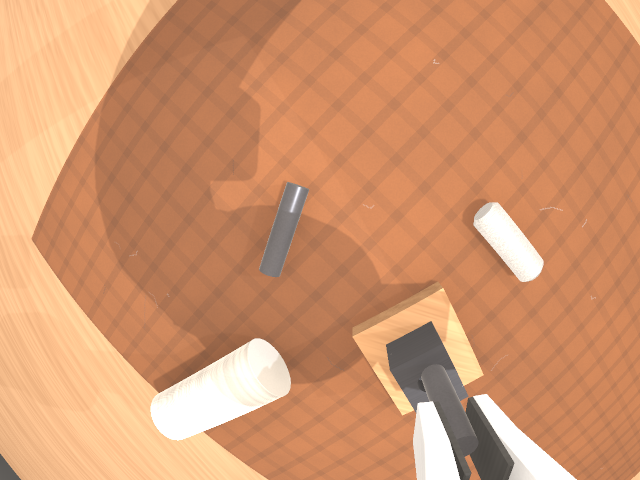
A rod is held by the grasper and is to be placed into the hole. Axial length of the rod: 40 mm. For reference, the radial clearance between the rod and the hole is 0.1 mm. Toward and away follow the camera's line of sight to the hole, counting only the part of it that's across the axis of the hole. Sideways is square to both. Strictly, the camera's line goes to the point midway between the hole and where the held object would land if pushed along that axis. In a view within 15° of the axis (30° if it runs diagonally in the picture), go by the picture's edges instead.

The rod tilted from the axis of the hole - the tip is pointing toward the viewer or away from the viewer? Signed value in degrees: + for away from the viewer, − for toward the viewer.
-3
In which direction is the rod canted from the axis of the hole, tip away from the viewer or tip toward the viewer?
toward
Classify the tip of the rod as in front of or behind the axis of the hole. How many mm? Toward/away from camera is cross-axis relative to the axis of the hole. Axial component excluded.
4.2 mm in front
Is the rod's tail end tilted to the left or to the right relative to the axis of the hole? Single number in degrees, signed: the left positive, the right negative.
-2
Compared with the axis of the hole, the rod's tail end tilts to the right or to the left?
right
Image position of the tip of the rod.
(433, 374)
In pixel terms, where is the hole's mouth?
(429, 382)
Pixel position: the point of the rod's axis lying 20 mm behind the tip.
(446, 406)
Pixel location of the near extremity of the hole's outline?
(426, 372)
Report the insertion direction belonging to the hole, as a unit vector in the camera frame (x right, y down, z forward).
[0.13, -0.16, 0.98]
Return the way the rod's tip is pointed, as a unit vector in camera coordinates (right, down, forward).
[0.08, -0.19, 0.98]
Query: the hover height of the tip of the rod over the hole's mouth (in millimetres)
1.8
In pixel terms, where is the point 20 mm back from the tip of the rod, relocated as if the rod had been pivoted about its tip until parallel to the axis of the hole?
(444, 405)
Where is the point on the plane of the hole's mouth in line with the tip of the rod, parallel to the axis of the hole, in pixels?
(432, 372)
